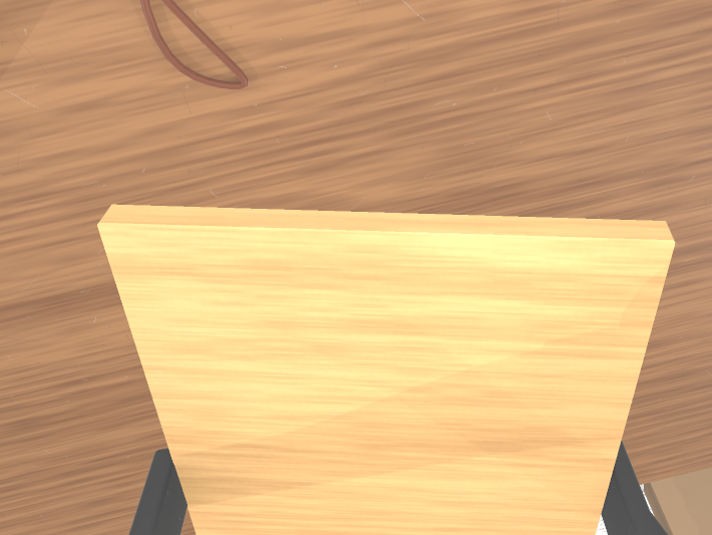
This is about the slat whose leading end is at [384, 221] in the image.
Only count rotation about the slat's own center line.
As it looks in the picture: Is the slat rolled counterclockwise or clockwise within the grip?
Clockwise

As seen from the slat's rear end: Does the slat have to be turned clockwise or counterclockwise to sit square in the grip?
Clockwise

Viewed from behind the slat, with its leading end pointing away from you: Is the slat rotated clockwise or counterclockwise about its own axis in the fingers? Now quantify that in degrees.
Counterclockwise, 6.4°

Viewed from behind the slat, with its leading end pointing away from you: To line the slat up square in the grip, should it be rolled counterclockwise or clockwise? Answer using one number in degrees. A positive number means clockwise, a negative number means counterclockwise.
6.4
